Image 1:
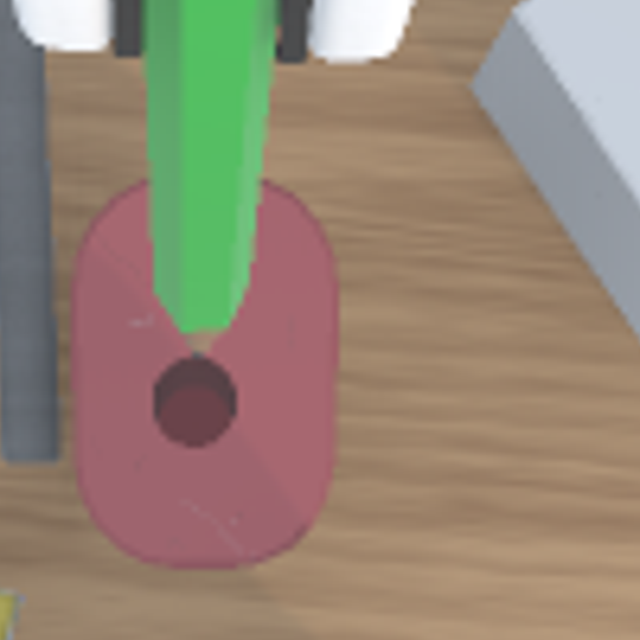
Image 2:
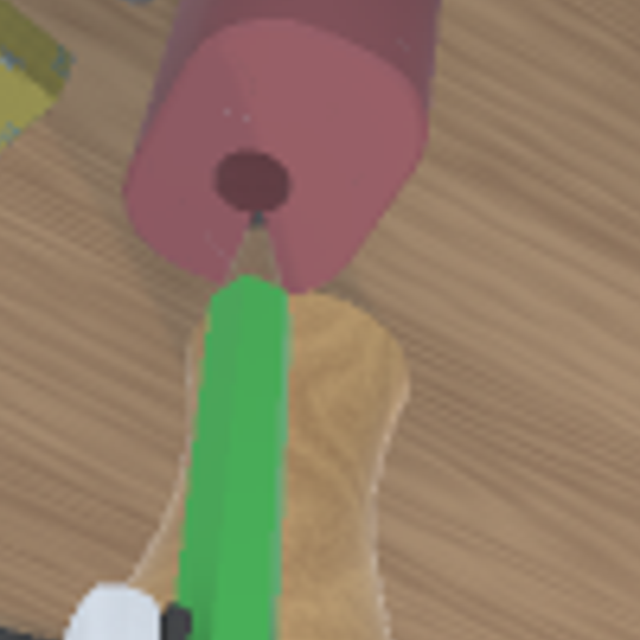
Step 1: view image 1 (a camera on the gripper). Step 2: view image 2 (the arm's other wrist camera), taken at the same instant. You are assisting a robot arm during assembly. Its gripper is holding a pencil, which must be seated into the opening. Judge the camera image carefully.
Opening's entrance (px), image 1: [194, 402]
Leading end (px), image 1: [199, 354]
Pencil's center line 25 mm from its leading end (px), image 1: [202, 268]
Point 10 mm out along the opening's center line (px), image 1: [194, 394]
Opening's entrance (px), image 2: [252, 182]
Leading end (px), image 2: [258, 214]
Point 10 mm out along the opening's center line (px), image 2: [240, 236]
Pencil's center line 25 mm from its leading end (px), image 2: [249, 337]
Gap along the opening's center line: 9.7 mm
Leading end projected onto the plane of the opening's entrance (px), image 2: [269, 161]
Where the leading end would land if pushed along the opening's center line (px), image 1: [198, 364]
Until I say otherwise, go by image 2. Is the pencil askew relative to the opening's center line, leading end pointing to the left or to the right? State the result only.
Left
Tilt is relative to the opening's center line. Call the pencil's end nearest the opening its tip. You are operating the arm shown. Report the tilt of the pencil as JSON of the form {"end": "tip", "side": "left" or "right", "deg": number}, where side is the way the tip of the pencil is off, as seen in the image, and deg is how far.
{"end": "tip", "side": "left", "deg": 3}
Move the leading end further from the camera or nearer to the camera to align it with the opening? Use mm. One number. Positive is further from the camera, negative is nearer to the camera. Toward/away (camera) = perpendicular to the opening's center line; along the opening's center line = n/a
3.6
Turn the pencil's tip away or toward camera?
toward
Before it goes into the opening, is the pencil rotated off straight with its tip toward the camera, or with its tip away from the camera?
It's rotated with its tip away from the camera.
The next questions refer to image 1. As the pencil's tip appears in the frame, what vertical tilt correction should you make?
Tip tilted up
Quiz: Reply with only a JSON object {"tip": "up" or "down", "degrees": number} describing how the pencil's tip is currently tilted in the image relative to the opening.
{"tip": "down", "degrees": 11}
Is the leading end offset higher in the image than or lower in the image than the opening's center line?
Higher
